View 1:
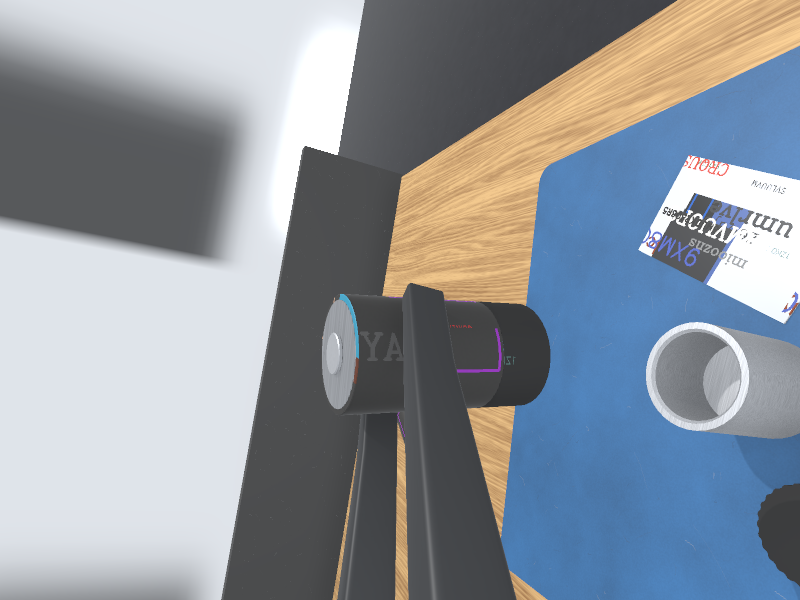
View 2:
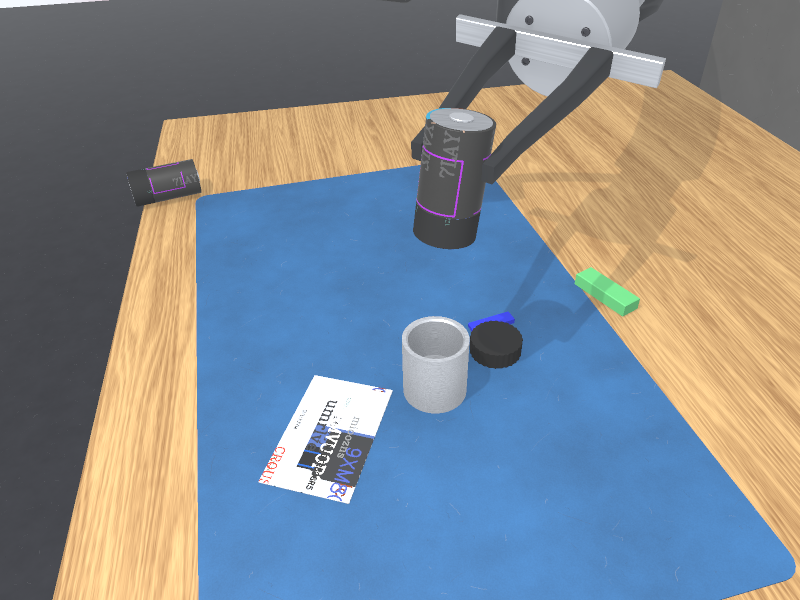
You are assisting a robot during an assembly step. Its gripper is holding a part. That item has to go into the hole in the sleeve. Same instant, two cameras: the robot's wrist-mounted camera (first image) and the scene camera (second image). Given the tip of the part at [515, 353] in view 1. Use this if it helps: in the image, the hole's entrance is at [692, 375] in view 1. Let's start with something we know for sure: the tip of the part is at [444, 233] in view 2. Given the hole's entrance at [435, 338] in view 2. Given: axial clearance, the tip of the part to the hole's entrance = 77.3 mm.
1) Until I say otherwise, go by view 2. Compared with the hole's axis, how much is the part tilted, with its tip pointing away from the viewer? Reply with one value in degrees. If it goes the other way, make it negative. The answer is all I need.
-4
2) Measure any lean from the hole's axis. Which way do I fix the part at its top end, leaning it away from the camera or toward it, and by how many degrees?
Toward the camera, 4°
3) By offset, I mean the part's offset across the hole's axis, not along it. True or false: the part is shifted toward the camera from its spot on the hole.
True
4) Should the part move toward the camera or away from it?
away
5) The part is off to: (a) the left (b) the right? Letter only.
b
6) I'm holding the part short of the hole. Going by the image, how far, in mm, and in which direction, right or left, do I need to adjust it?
3.7 mm, left
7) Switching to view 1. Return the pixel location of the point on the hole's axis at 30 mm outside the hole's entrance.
[634, 365]
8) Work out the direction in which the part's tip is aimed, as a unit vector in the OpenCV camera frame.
[0.91, 0.05, 0.42]
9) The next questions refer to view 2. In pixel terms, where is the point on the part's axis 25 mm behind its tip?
[450, 189]
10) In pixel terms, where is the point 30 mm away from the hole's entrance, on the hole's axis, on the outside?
[436, 299]
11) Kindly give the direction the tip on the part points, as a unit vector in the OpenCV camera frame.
[-0.09, 0.82, 0.56]
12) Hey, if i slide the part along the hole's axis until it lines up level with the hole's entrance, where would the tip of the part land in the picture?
[441, 342]
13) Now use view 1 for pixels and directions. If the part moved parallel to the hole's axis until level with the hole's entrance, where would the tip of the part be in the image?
[679, 380]
